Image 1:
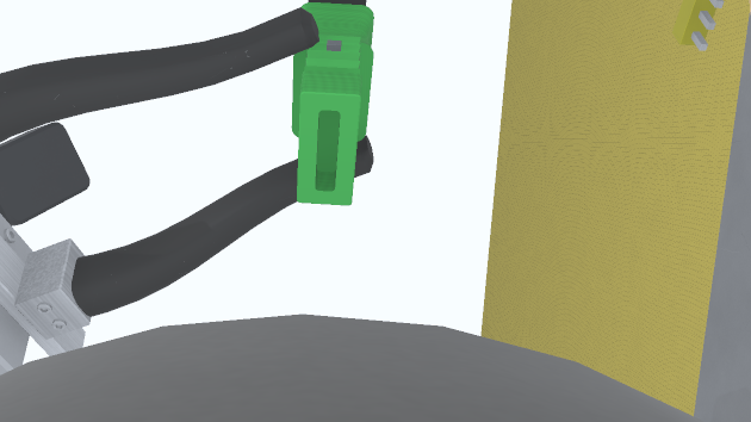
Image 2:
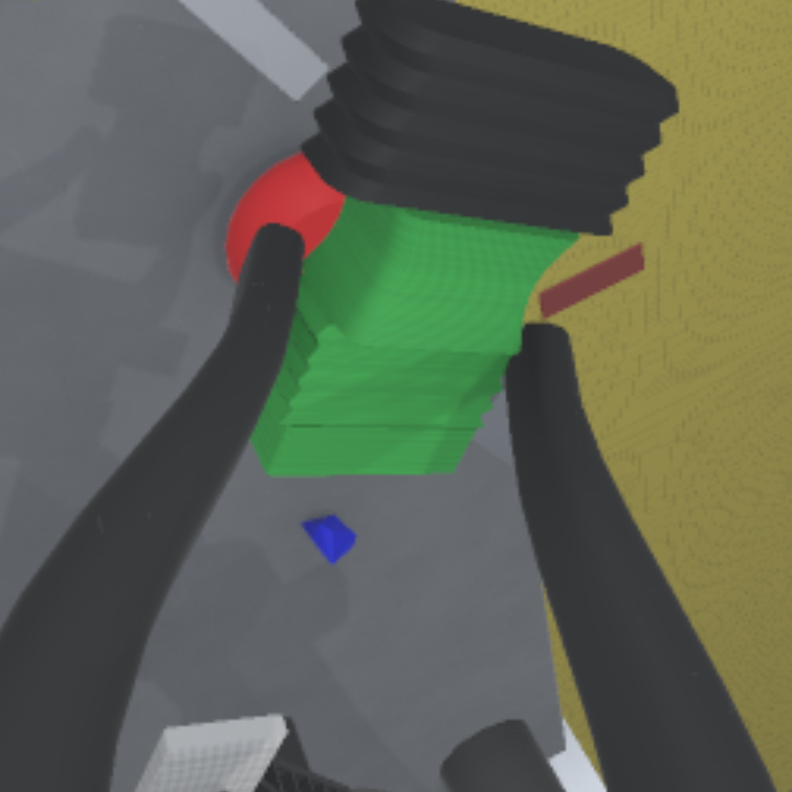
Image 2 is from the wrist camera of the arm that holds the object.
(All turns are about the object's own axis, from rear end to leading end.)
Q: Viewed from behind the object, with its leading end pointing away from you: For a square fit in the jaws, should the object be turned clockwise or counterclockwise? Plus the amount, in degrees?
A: 25 degrees clockwise
